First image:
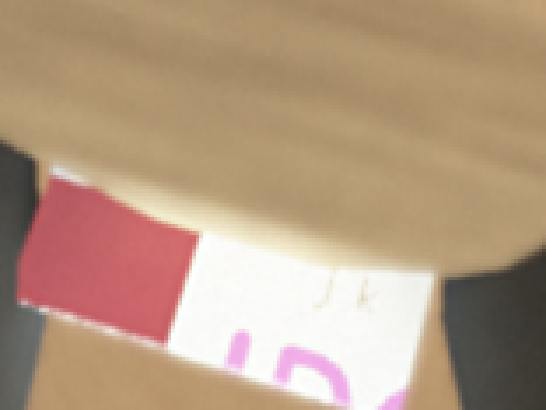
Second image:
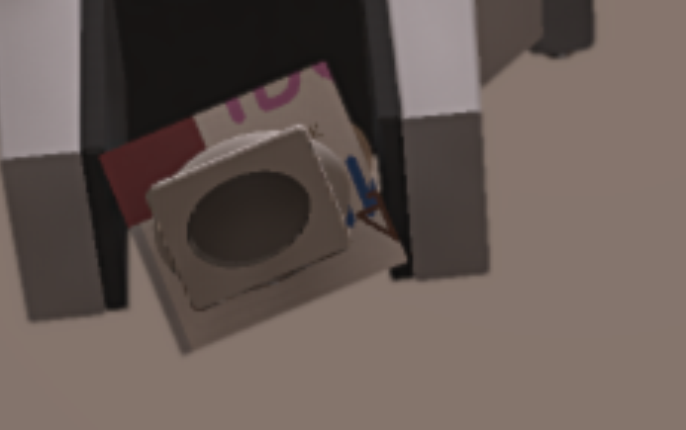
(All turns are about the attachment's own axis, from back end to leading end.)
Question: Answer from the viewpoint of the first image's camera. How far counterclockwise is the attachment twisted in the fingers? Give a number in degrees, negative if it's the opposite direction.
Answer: -17

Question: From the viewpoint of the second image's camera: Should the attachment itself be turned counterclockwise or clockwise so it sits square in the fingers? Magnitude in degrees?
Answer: Clockwise, 17 deg

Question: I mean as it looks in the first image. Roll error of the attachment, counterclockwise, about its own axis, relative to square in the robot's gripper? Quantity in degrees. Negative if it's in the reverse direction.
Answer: -17

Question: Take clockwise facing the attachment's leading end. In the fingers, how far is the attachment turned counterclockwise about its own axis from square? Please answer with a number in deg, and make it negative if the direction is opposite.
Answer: 17
